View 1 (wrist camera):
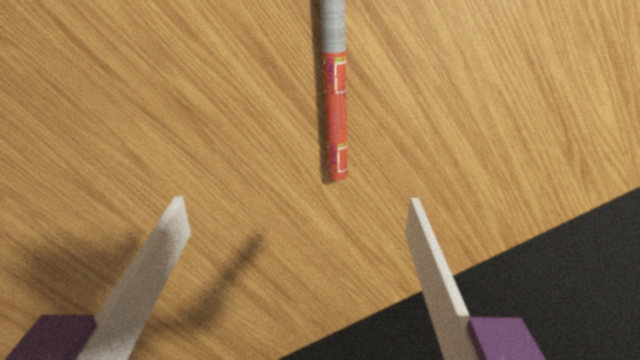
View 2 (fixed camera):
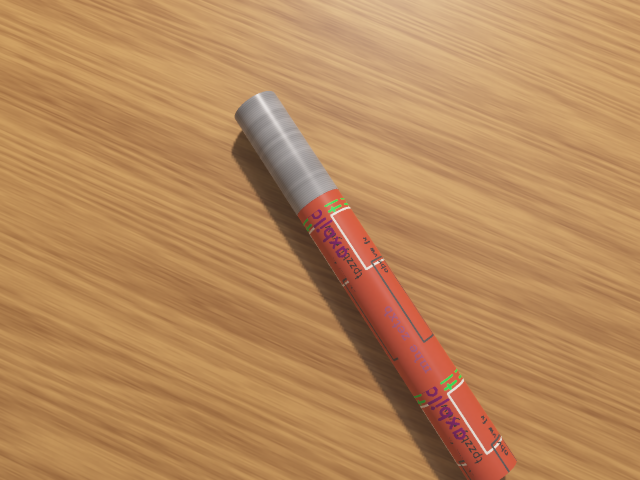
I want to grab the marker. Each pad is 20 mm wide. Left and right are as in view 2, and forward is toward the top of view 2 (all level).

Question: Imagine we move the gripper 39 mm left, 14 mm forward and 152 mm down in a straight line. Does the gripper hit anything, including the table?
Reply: Yes.
